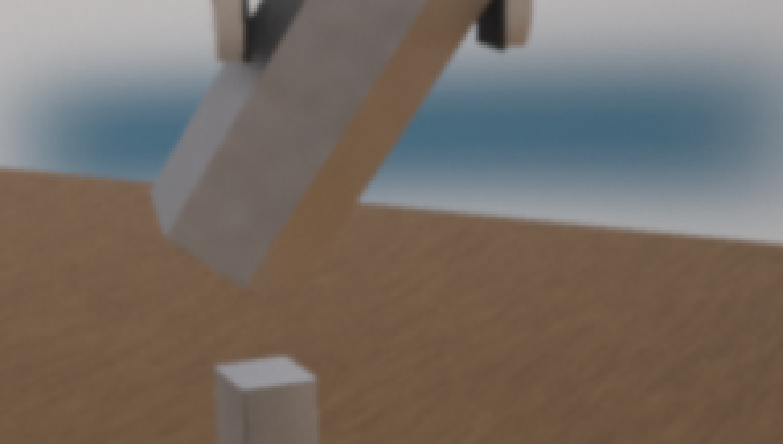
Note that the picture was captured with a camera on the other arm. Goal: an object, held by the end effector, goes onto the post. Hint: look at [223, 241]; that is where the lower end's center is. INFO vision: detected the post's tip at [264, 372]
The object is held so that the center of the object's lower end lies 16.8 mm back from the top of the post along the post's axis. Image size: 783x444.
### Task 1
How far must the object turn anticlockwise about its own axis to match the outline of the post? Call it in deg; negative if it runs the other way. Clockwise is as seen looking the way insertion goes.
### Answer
+34
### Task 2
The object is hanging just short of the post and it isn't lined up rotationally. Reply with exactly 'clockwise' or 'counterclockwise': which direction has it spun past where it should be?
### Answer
clockwise
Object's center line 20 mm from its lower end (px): [310, 99]
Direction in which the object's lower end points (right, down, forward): [-0.44, 0.81, 0.39]
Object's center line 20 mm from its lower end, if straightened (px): [216, 71]
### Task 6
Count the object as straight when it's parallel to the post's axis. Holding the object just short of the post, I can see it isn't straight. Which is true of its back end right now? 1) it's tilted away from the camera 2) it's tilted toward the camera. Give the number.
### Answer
2
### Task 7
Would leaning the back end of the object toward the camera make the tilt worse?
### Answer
Yes
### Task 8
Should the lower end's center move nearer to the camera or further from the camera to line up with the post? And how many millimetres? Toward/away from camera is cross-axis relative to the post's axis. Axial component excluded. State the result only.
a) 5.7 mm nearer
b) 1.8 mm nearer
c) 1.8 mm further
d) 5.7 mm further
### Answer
c
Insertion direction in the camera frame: [0.06, 0.98, 0.19]
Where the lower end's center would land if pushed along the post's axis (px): [228, 378]
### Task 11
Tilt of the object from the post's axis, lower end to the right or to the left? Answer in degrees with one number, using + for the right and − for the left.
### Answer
-31
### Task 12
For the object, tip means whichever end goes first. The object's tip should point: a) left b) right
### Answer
b
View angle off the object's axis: 68 deg
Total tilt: 33 deg
